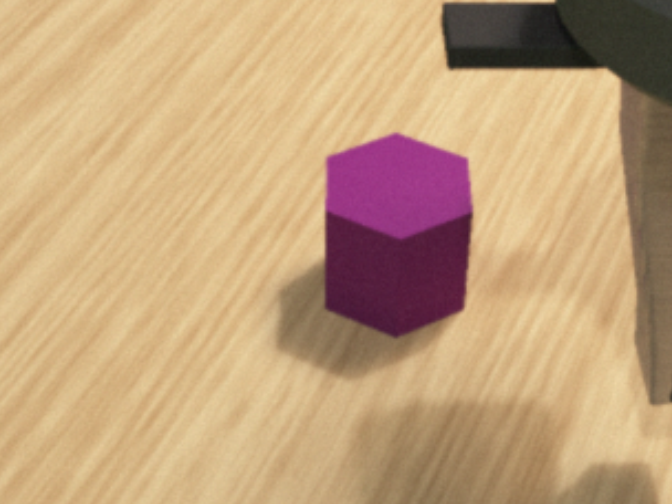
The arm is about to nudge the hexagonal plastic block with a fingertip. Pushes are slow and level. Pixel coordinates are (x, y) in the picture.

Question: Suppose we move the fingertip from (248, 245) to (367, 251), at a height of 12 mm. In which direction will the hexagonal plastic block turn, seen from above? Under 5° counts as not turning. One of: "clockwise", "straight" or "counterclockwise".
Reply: straight
